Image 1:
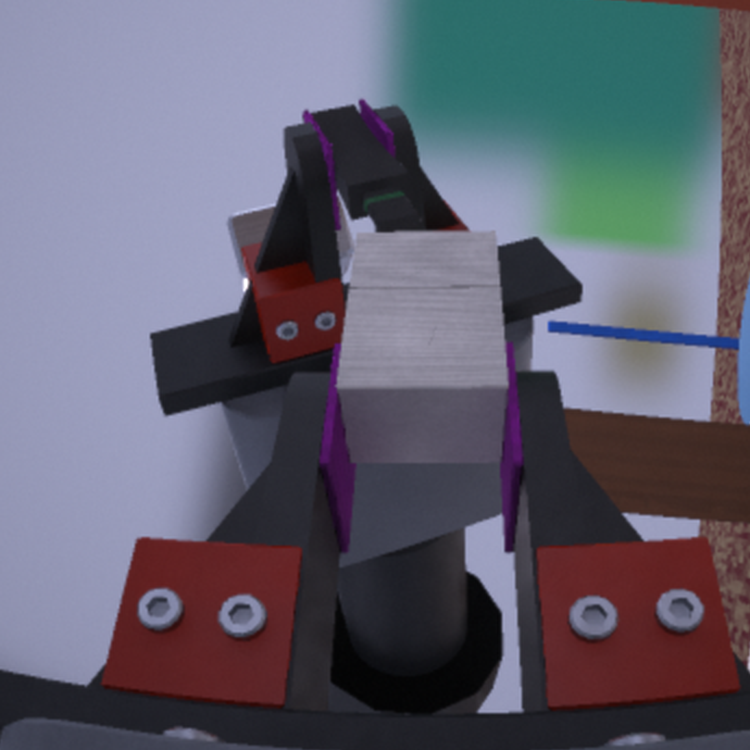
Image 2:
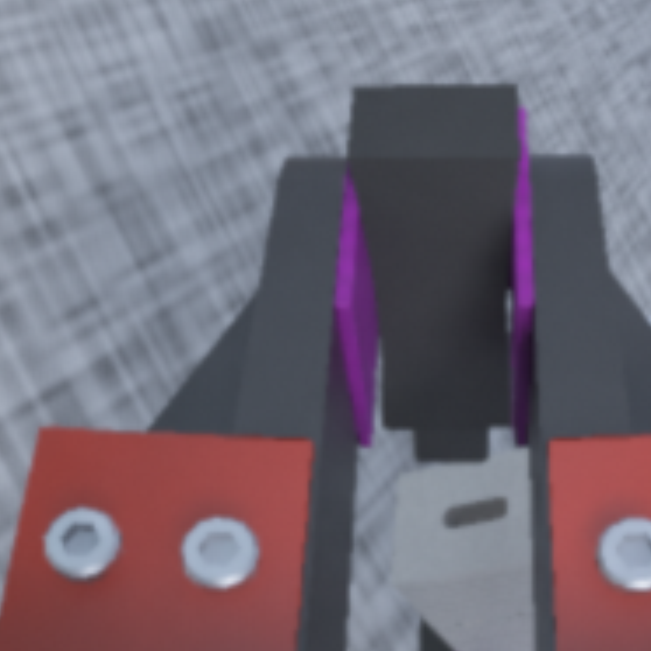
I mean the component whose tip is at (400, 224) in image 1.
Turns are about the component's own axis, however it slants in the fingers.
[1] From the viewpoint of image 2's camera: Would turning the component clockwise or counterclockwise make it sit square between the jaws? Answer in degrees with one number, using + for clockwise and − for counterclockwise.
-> 0
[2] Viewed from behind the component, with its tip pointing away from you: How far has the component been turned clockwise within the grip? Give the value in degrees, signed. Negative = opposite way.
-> 0
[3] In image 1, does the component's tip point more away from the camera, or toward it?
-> Toward
